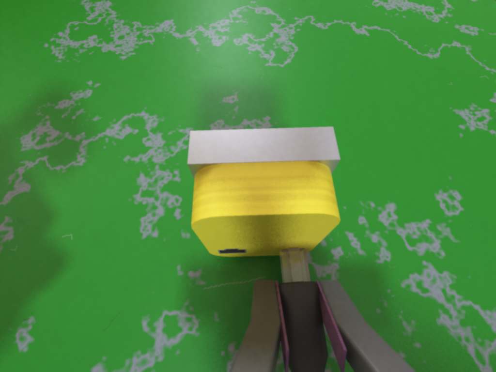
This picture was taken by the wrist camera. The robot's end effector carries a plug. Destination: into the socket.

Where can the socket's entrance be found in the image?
(232,251)

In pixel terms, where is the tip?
(292,250)

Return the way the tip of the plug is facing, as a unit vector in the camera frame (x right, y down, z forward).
[-0.05, -0.89, 0.45]

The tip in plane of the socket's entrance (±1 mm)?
Yes

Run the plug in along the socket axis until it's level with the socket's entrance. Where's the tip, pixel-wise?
(292,249)

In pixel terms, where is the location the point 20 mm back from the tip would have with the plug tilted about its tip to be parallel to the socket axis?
(296,295)

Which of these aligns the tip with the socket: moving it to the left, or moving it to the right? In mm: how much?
28.7 mm left

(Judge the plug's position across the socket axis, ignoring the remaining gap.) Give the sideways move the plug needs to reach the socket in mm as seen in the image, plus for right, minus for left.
-28.7 mm

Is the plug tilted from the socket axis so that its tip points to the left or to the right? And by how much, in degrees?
1 degree left

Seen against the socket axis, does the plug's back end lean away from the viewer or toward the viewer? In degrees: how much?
1 degree toward
